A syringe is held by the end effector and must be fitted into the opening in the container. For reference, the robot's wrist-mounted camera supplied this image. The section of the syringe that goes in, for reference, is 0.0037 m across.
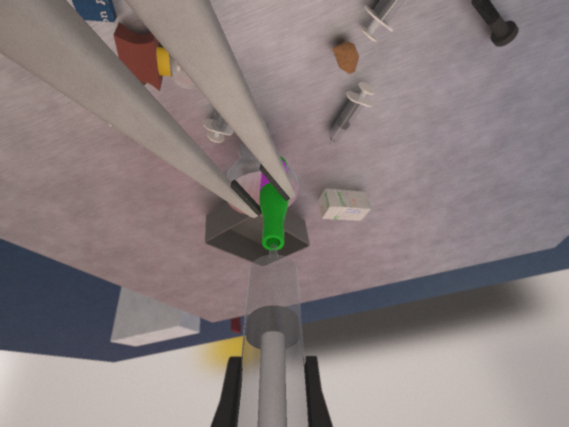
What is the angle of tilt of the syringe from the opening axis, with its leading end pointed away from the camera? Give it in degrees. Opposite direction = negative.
2
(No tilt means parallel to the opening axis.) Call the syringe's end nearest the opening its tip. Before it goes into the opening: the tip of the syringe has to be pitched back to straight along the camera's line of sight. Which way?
Toward the lens
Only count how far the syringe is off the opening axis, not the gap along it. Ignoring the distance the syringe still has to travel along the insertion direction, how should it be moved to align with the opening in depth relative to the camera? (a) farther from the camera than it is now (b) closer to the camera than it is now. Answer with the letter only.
b
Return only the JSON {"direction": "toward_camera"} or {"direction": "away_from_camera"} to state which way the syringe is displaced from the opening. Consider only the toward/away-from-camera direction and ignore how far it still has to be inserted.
{"direction": "away_from_camera"}
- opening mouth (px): [273, 242]
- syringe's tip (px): [273, 246]
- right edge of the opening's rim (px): [280, 243]
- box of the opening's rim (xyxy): [265, 237, 280, 248]
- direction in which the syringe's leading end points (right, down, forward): [-0.02, -0.61, 0.79]
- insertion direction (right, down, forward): [-0.01, -0.64, 0.77]
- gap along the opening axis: 0 mm
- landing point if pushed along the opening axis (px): [273, 246]
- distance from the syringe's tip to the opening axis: 2 mm
